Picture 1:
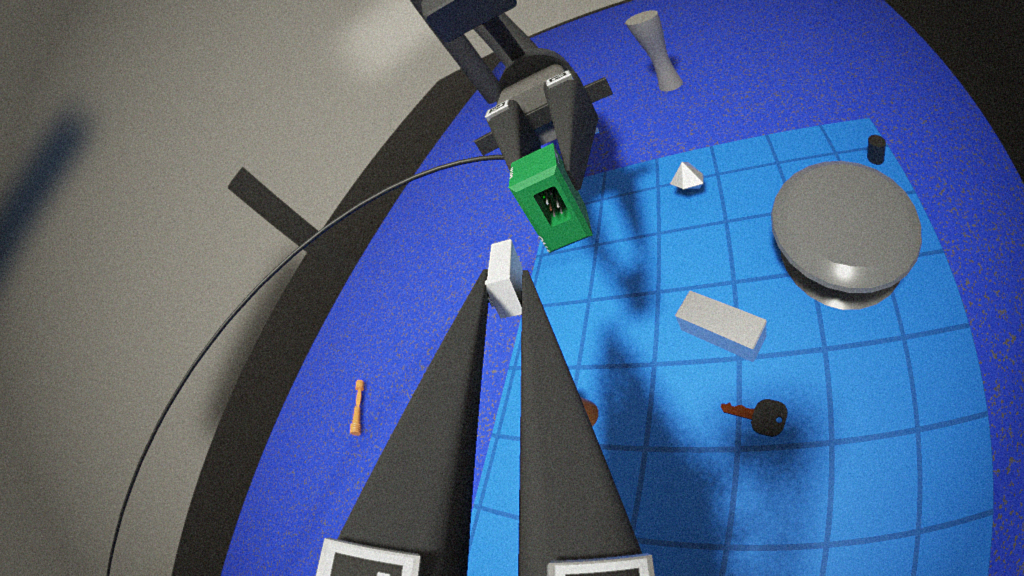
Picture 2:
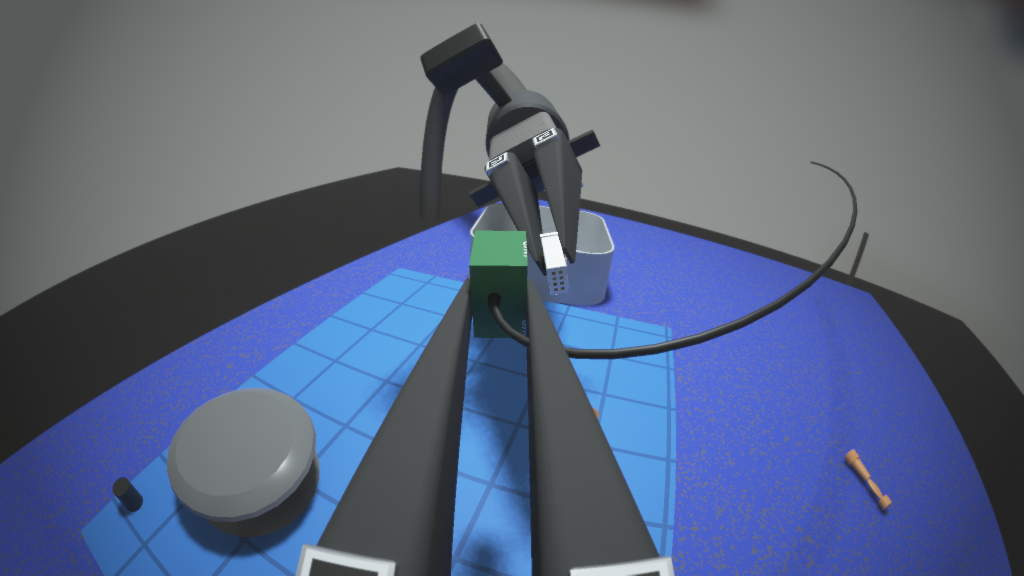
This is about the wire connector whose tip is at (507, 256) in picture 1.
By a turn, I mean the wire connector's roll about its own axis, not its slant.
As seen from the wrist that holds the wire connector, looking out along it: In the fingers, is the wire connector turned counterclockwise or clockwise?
counterclockwise
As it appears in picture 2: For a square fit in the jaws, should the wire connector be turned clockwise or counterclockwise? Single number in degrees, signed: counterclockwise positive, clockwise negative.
+19.1
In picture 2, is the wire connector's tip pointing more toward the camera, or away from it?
toward
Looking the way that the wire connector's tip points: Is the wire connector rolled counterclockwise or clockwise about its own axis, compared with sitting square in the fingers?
counterclockwise
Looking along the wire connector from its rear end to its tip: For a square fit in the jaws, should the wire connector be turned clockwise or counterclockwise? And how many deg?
19.1 deg clockwise
